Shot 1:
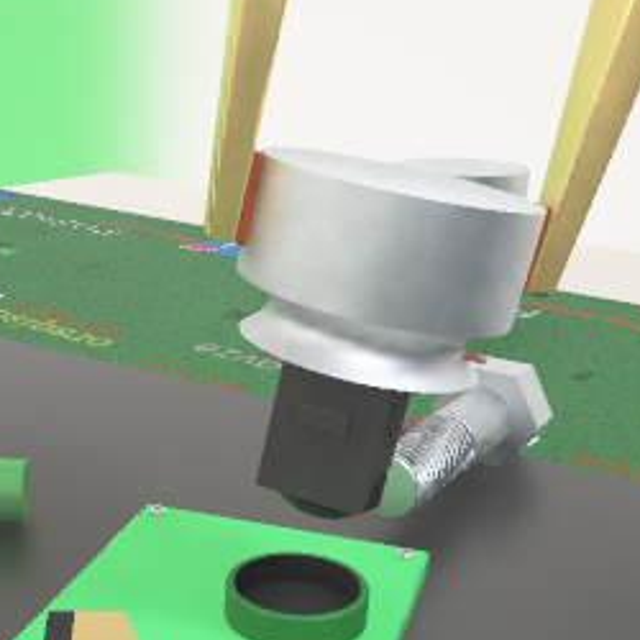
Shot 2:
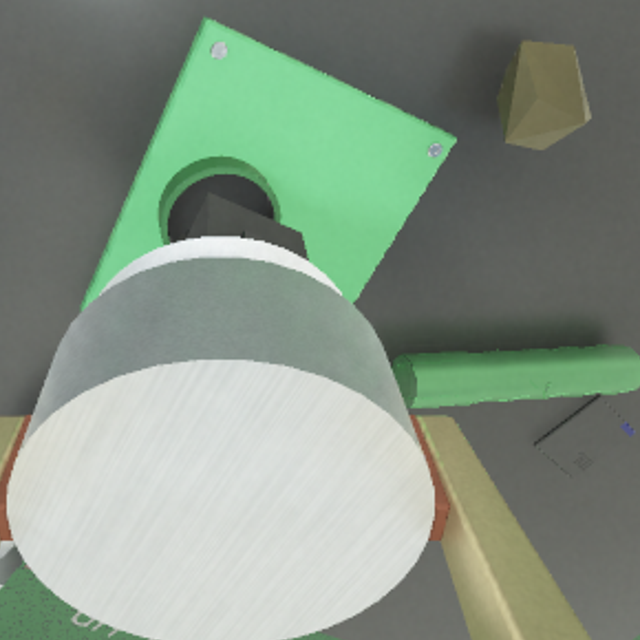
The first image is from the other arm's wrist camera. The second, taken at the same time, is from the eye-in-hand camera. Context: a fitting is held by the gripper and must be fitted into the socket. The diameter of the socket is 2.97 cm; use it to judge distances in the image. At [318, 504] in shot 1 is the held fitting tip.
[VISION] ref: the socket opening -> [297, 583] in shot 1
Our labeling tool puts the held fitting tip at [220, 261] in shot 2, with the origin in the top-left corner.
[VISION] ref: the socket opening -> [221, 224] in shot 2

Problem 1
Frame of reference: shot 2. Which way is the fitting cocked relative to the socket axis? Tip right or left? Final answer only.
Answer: Right
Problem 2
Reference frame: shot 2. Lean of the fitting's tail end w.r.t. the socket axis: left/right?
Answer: Left
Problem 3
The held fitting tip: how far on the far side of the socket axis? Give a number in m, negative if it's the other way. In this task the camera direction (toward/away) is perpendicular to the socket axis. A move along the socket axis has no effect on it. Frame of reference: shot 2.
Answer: -0.001
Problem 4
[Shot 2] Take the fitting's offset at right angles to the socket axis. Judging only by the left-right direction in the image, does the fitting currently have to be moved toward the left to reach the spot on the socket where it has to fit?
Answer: No
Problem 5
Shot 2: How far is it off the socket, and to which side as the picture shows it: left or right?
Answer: 3 mm to the left
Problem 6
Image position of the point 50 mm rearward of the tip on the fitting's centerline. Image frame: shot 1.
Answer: [373, 288]
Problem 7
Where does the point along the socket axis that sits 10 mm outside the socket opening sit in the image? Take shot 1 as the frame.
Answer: [299, 544]
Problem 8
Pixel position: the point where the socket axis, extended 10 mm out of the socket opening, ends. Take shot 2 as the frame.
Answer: [228, 242]
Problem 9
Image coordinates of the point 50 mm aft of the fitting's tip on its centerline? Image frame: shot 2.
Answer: [220, 408]
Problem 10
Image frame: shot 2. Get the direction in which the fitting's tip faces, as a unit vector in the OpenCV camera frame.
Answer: [0.00, -0.47, 0.88]
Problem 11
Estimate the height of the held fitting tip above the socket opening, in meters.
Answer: 0.020 m
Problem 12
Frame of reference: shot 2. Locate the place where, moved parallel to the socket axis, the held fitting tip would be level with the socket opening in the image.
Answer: [208, 224]
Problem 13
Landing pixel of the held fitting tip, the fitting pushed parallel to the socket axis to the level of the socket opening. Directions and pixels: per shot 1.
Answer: [313, 583]
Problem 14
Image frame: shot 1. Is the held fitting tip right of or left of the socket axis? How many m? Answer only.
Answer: Right, 0.004 m
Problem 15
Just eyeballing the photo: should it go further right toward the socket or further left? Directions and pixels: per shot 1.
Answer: It should go further left.
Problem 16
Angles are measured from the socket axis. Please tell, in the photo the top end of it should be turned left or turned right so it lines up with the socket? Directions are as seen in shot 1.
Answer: left
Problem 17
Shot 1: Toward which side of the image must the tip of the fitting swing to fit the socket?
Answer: Right
